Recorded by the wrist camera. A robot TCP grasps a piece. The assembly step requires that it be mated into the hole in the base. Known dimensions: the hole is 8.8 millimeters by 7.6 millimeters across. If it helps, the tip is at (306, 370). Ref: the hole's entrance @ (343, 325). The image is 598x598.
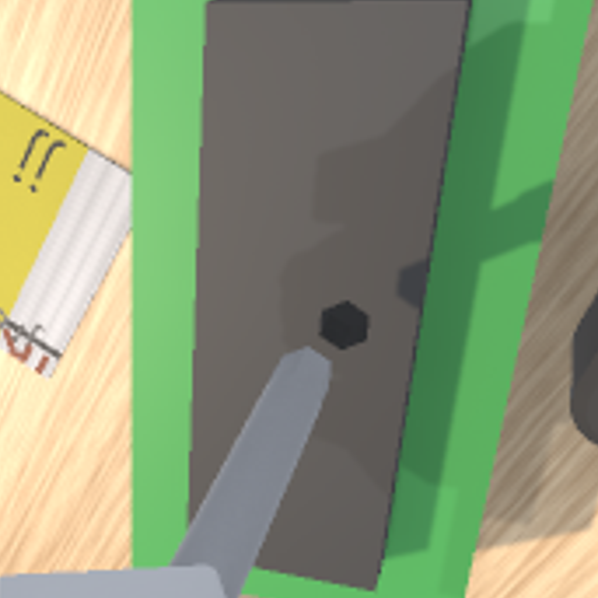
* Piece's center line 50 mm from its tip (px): (218, 551)
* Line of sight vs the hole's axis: 24°
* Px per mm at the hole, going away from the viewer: 5.8
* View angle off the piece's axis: 26°
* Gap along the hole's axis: 19.0 mm

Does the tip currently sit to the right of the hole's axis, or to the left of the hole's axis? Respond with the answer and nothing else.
Left

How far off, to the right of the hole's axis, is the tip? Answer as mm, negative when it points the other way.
-2.2
